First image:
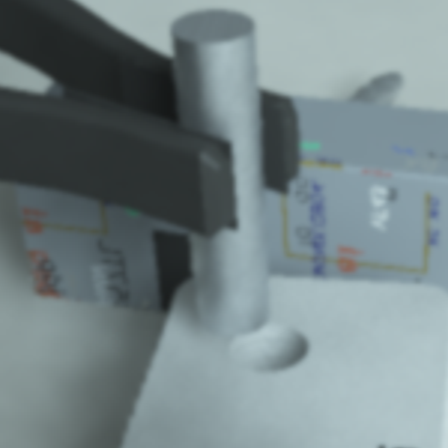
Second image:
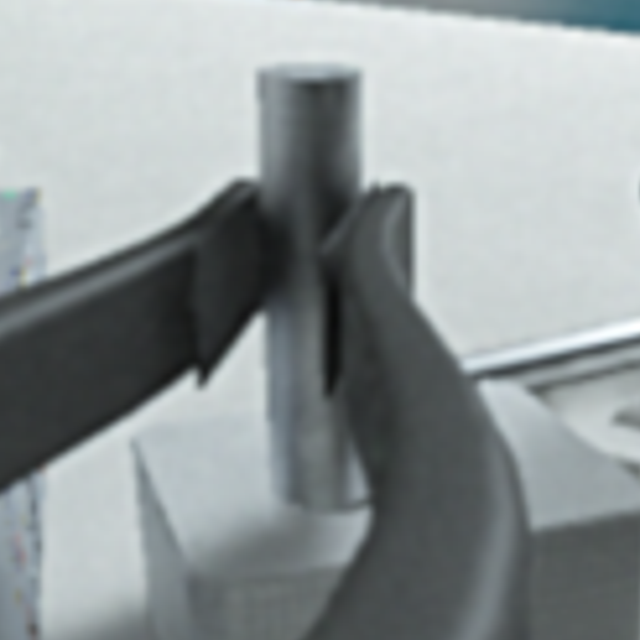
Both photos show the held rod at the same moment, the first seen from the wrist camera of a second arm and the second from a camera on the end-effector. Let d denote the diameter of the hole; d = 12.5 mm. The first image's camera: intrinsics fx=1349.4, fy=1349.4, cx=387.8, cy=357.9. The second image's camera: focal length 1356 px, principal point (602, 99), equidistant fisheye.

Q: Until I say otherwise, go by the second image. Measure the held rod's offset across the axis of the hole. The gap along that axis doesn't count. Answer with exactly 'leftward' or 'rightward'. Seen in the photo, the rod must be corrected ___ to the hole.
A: rightward
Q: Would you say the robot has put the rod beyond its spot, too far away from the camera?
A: No
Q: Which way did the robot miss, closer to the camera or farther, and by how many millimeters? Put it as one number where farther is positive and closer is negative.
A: -6 mm
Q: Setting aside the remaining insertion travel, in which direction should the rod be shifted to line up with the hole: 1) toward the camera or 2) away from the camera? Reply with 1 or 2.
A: 2
